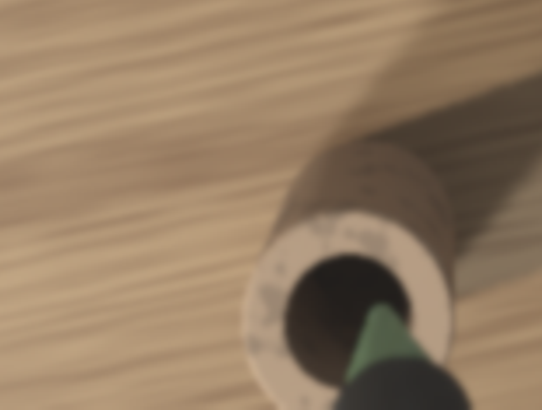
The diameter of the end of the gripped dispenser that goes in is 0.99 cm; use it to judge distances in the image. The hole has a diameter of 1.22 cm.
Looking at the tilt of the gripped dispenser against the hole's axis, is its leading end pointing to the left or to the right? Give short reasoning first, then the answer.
Leading end at (381, 316)
10 mm back along its center line: (387, 355)
If it were straight, that would be at (376, 354)
The difference has a component of 11.3 px to the right
At about 12.14 px/mm, that's 11.3 / 12.14 = 0.9 mm
Its rear end leans asin(0.9 / 10) = 5° that way, so its leading end points to the left
Answer: left
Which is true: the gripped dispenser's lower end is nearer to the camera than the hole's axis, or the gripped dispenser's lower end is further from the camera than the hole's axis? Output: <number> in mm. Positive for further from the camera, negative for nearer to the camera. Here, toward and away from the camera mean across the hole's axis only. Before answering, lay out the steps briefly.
Leading end at (381, 316), hole at (348, 321)
Gap along the axis ≈ 8.0 mm
Pushed straight in, it lands at (384, 289)
Its miss has a component of 37.0 px nearer to the camera
Scale that way ≈ 11.36 px/mm
Offset = 37.0 / 11.36 = 3.3 mm
Answer: -3.3
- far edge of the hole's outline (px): (337, 390)
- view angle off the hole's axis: 17°
